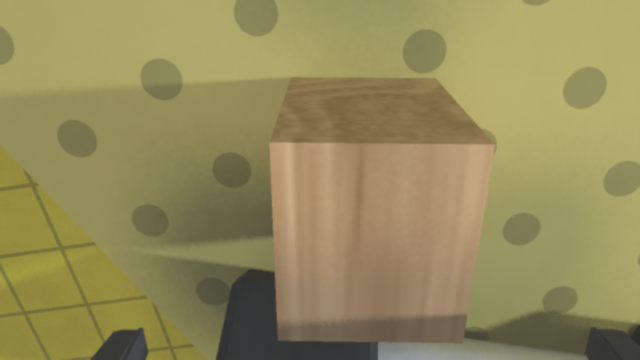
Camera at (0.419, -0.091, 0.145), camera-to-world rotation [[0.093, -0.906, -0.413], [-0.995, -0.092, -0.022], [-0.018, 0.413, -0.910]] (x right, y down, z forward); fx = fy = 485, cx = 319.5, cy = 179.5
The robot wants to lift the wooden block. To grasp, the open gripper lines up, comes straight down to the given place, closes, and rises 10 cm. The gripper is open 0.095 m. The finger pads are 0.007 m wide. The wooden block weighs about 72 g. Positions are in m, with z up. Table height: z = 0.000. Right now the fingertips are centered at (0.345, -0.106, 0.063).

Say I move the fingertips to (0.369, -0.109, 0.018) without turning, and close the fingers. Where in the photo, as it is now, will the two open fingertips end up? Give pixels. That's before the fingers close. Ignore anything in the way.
(207, 161) and (547, 157)

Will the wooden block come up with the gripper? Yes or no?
Yes

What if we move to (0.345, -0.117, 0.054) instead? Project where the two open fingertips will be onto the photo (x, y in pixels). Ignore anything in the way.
(206, 315) and (614, 315)
